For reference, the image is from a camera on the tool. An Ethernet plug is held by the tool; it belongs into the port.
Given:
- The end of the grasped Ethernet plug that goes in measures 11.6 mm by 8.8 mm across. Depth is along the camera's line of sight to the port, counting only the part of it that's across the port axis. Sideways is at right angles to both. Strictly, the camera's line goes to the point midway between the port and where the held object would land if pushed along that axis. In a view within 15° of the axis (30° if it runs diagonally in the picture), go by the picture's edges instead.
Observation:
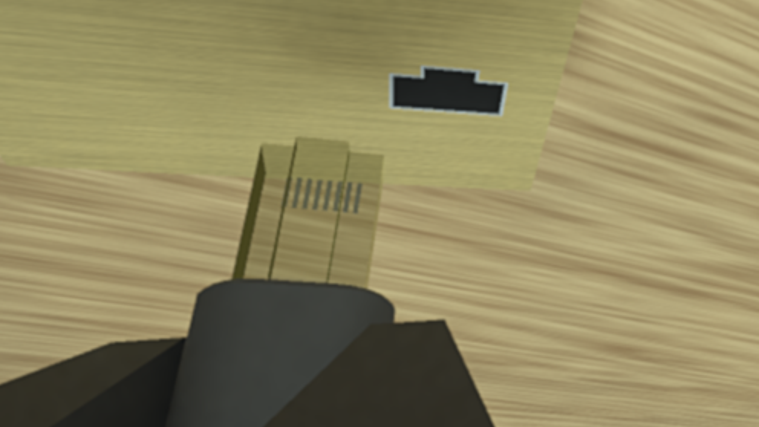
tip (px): (325, 162)
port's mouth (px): (448, 95)
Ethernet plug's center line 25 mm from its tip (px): (281, 404)
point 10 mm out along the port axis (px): (442, 173)
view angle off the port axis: 60 deg
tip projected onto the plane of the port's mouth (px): (337, 73)
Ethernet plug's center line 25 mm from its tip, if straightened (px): (292, 404)

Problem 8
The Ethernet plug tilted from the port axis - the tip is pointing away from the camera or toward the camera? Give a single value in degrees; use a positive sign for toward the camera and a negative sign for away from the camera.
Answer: 0

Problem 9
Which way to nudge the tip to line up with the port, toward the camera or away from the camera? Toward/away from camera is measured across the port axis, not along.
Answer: away

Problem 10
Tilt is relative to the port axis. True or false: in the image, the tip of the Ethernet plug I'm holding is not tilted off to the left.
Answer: True

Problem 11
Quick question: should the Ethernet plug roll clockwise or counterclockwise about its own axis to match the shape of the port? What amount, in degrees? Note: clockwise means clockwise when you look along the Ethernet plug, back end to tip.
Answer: counterclockwise, 2 deg

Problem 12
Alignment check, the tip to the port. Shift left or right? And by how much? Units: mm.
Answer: right, 11.9 mm

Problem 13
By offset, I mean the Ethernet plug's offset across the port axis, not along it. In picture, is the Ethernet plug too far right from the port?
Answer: No
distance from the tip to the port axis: 12.1 mm
